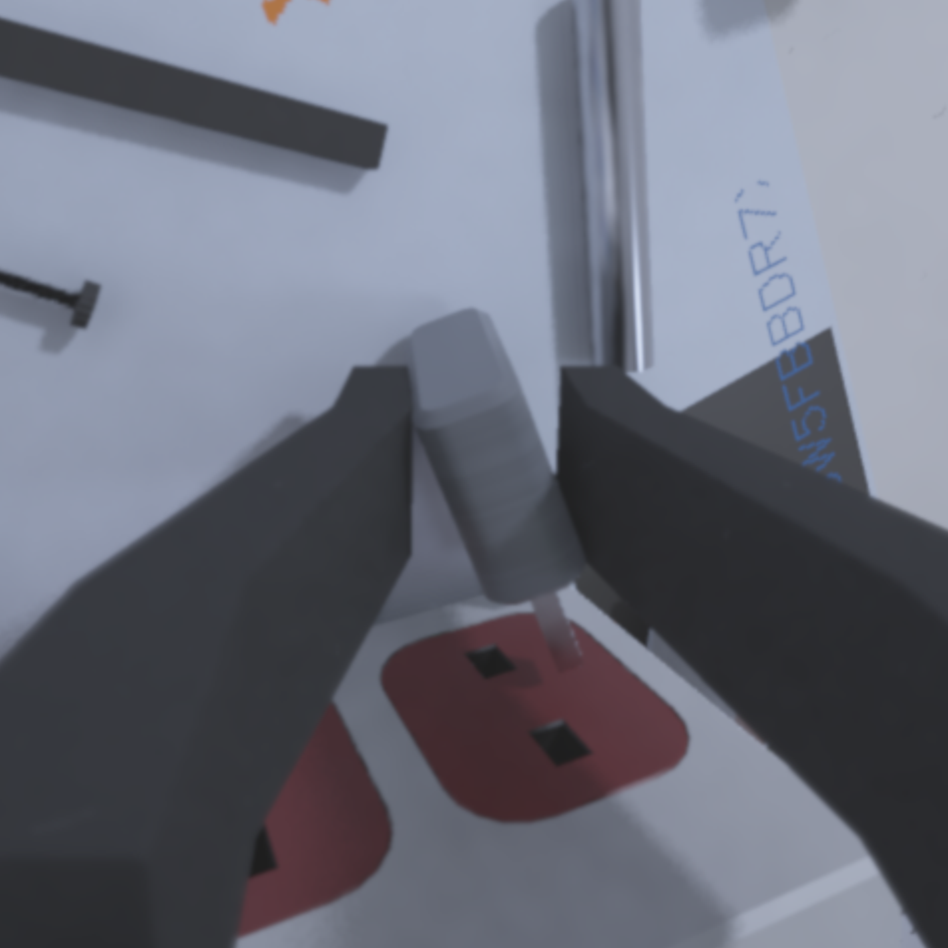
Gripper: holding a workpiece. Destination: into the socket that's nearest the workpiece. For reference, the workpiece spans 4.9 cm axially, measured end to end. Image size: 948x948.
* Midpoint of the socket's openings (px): (522, 698)
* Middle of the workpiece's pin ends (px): (554, 614)
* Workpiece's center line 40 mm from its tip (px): (471, 403)
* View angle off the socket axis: 55 degrees
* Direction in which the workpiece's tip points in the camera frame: [0.36, 0.89, 0.27]
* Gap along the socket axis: 5.4 mm
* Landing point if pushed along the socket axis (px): (556, 644)
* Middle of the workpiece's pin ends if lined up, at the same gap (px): (519, 666)
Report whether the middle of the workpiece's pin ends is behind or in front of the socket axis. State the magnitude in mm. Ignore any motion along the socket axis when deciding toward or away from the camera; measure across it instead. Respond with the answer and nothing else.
Behind, 14.2 mm
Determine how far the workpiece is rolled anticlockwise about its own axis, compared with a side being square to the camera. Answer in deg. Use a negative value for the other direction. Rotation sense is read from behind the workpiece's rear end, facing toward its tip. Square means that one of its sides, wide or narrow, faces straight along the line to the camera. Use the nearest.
-2
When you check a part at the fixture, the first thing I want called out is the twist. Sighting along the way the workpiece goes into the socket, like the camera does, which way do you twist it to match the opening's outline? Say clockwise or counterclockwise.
counterclockwise
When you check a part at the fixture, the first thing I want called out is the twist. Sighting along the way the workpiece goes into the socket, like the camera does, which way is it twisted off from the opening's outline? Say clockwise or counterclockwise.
clockwise
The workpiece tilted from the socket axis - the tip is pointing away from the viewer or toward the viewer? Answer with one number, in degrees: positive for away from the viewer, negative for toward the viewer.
6
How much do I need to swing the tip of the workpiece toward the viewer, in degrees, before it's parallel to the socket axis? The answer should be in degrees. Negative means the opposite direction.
6
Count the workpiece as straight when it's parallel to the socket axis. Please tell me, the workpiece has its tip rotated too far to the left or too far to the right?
Too far to the right.
